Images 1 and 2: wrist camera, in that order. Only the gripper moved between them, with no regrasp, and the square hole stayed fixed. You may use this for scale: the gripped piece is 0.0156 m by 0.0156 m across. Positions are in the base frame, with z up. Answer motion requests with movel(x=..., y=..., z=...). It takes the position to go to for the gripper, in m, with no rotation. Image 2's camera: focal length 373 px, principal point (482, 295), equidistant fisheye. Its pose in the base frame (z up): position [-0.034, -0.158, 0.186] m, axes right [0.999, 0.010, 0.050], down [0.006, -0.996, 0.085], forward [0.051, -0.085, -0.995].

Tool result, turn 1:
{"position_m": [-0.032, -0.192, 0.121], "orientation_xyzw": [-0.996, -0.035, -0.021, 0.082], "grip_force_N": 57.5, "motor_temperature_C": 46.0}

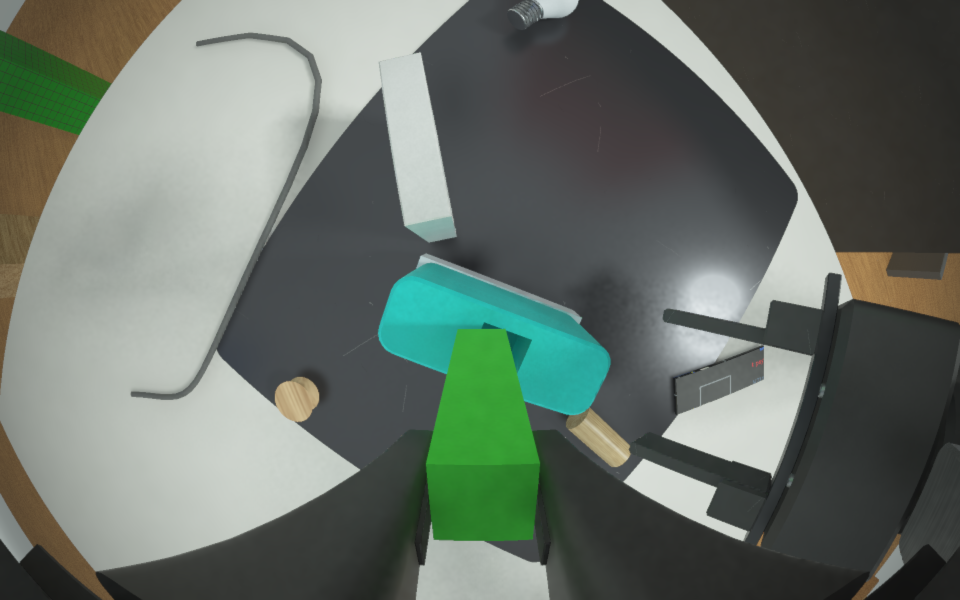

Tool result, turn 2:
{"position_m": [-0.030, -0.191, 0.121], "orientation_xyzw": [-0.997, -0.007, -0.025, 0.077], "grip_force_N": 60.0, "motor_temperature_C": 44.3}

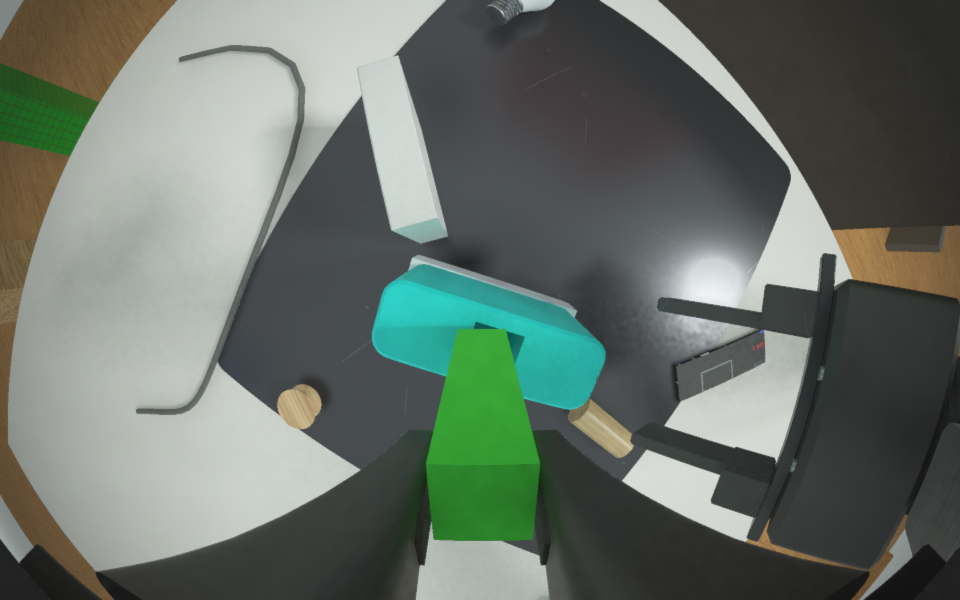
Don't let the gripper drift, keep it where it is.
movel(x=-0.030, y=-0.191, z=0.121)
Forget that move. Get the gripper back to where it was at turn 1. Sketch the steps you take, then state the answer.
Now at [-0.030, -0.191, 0.121]
Move by [-0.002, -0.001, 0.000]
x: -0.030 - 0.002 = -0.032
y: -0.191 - 0.001 = -0.192
z: 0.121 + 0.000 = 0.121
Answer: movel(x=-0.032, y=-0.192, z=0.121)
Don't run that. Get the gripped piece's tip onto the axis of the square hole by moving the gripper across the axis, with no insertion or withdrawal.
movel(x=-0.026, y=-0.193, z=0.121)
